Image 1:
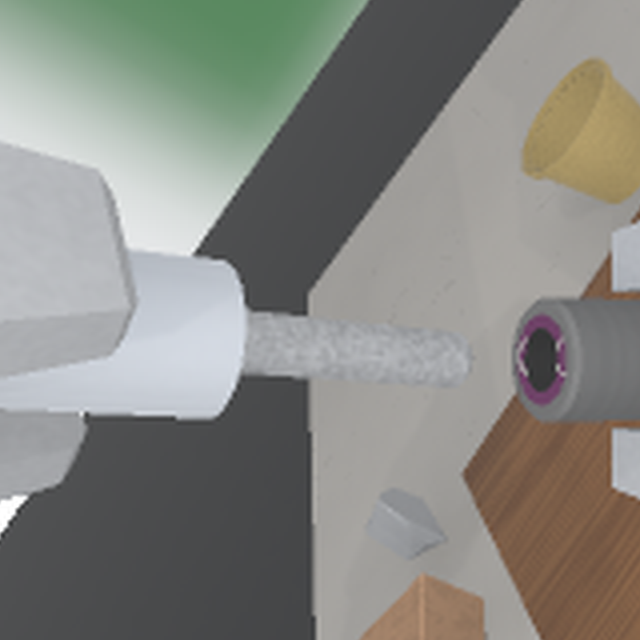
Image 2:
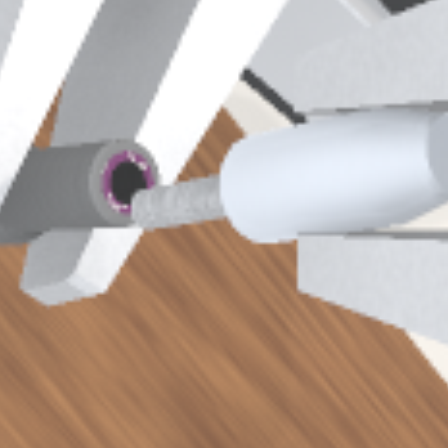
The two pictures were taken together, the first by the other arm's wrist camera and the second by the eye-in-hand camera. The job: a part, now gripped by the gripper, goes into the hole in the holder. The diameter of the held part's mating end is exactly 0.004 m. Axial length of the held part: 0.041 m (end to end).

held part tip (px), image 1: [462, 360]
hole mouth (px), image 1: [541, 360]
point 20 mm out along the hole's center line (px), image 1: [267, 360]
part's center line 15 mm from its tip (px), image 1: [259, 343]
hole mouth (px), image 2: [128, 182]
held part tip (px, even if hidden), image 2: [143, 210]
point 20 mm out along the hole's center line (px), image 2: [263, 172]
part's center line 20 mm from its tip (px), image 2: [277, 186]
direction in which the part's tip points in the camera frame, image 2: [-0.74, 0.13, 0.66]
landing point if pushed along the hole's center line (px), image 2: [115, 211]
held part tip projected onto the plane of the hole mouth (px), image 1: [516, 360]
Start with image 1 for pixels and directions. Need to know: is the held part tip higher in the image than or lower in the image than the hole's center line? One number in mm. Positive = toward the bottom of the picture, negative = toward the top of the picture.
0
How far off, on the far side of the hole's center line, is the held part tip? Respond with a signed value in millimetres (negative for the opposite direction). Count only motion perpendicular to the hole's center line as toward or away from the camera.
3
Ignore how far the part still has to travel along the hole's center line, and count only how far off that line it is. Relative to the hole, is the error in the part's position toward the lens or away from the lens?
Away from the lens
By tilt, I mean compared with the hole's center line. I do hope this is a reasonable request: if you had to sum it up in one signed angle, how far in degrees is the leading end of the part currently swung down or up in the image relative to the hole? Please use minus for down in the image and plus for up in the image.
-4°
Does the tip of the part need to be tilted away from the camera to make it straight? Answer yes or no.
no
